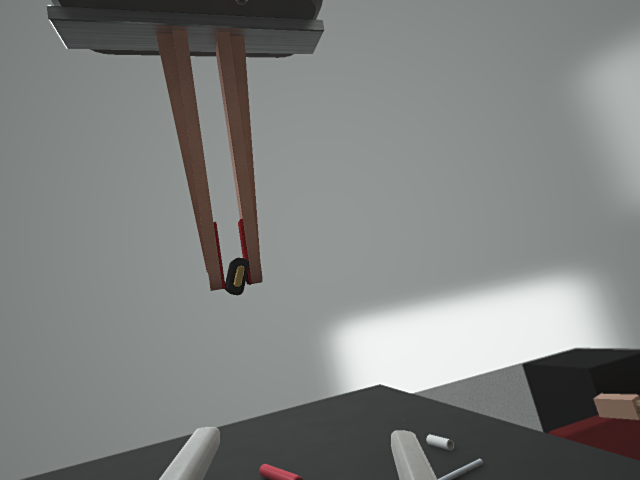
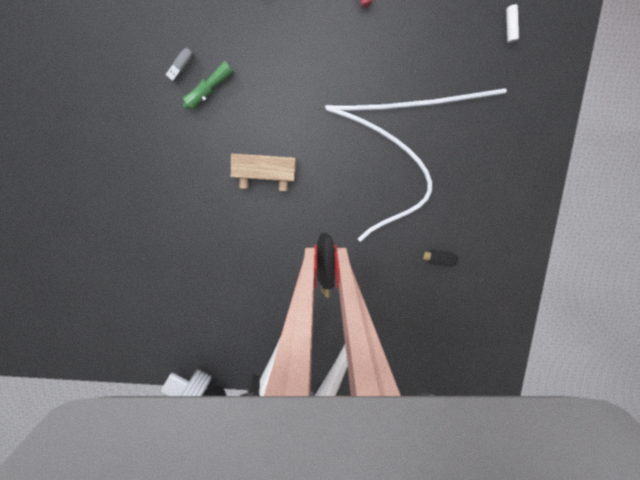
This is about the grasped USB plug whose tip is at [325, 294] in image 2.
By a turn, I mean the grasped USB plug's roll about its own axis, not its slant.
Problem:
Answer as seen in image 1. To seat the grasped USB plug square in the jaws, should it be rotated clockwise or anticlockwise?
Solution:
Anticlockwise
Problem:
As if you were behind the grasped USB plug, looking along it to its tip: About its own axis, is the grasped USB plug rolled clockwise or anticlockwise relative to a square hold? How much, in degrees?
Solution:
20° anticlockwise
